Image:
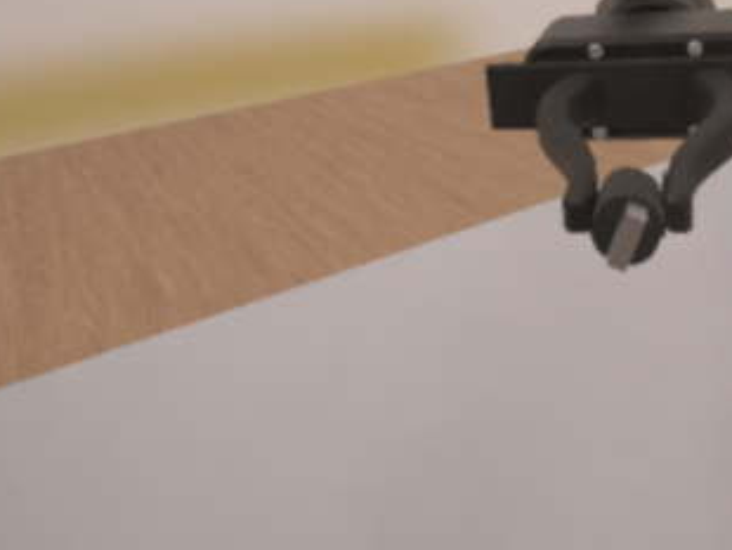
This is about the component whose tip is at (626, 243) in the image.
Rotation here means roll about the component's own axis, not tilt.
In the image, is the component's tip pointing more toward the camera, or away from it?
Toward
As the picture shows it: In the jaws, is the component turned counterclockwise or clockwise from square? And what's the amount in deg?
Clockwise, 23°
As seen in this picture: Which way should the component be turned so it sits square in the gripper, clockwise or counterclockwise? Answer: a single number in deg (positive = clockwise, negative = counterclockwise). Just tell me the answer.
-23
